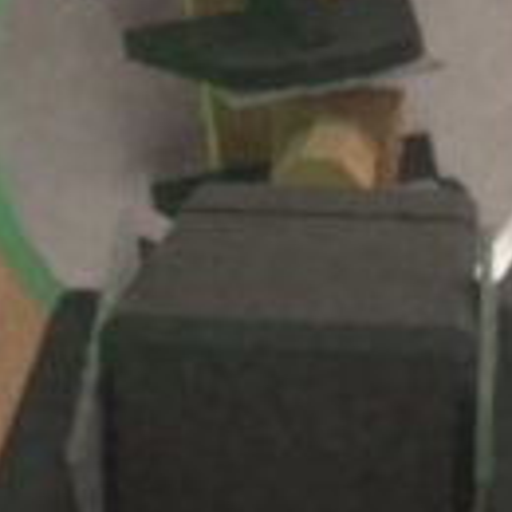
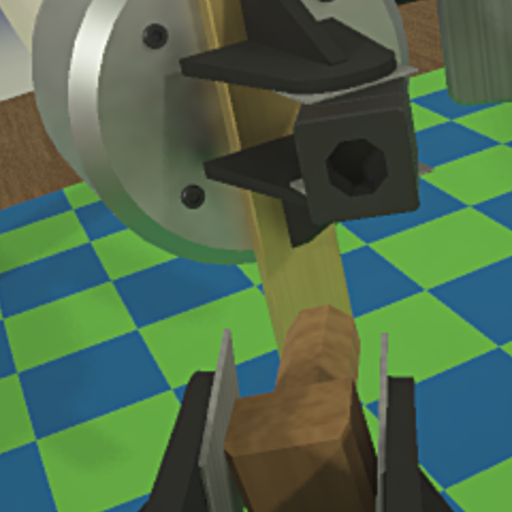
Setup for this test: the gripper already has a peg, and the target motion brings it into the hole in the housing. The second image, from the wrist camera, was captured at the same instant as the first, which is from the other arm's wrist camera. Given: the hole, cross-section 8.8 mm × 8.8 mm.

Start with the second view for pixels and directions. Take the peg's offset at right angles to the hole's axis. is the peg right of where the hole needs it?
no
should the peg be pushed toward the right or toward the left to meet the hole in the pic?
toward the right
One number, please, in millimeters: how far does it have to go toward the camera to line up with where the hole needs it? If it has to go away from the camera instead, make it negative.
+5.0 mm
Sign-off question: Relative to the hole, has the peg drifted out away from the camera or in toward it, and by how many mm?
Out away from the camera, 5.0 mm
